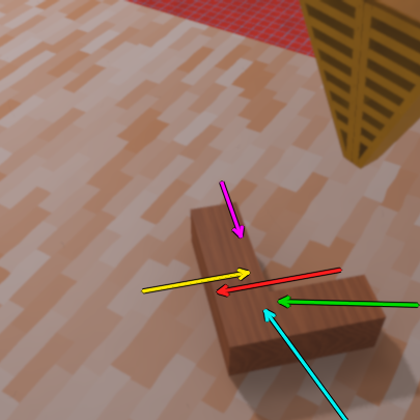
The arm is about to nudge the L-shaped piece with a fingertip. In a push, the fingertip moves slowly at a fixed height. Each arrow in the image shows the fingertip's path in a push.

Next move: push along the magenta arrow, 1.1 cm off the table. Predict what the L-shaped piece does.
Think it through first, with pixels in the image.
The push goes from (221, 182) to (240, 236).
In the image, it goes mostly down.
The center of mass is at (263, 295).
The push's line passes through the center of mass.
Pushing down, through the center of mass, slides it with almost no turn.
Answer: It slides along with almost no turn.
